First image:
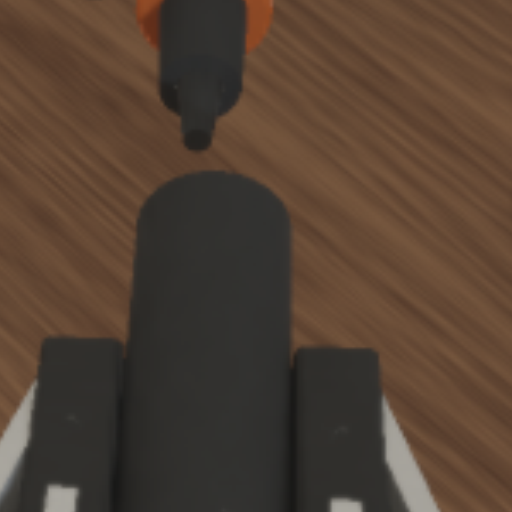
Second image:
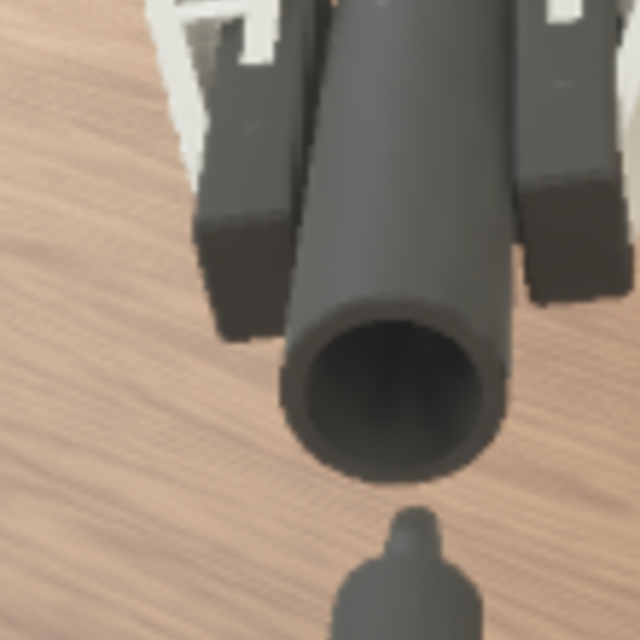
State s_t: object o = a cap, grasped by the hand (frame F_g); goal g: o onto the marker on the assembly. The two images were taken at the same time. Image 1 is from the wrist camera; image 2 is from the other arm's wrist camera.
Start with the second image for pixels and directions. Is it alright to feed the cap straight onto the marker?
No. Shift the cap 1.9 mm to the right. Then push it straight on.

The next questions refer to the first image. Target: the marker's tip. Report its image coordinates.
(197, 140)

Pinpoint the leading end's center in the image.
(213, 227)

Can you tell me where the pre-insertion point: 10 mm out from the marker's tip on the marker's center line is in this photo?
(193, 213)

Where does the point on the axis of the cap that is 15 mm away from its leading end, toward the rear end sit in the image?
(208, 351)

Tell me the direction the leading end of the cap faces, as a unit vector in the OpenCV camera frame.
[0.10, -0.71, 0.69]

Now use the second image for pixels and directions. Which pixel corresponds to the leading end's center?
(393, 395)

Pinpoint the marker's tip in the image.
(415, 524)

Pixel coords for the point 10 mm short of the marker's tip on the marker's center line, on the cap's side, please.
(423, 421)

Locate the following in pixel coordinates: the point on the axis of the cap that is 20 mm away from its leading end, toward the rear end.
(410, 216)

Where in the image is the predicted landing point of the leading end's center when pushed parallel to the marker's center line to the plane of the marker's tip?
(381, 520)

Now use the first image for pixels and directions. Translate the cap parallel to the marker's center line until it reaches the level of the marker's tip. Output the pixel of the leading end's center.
(217, 136)

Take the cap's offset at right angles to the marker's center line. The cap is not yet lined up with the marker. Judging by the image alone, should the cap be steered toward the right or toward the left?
Toward the left

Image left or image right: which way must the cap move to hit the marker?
Image left
